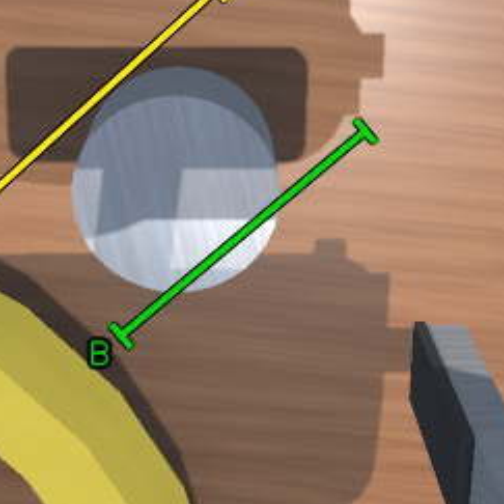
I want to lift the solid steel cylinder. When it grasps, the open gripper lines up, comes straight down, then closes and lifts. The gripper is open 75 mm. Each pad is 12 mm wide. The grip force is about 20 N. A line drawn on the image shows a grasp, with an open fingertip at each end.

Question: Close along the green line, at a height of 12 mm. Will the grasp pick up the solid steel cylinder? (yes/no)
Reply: no
